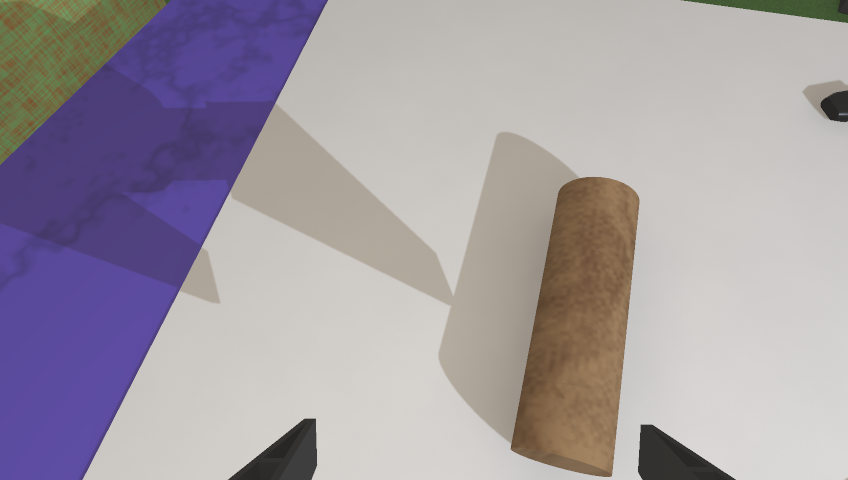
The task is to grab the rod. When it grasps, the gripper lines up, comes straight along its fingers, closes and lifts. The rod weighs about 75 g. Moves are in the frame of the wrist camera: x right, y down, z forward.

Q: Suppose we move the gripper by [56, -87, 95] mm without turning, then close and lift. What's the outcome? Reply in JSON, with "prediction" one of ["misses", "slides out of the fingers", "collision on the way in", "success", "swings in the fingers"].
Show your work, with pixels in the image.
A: Open fingertips: [470, 190] and [672, 190]
Their height above the table: 12 mm
Way in: clear.
The fingers overlap it by 35 mm from their tips.
Width at the pads: 37 mm
Once gripped, the pads press on it about 5° from head-on.
Weight: about 75 g
Center of mass: [580, 315]
The pads can hold that.
Answer: {"prediction": "success"}

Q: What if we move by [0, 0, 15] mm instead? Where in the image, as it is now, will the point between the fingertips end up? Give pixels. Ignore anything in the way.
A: [471, 426]

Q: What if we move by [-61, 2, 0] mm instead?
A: [276, 450]

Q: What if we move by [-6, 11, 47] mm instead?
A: [448, 425]

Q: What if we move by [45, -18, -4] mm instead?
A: [629, 390]
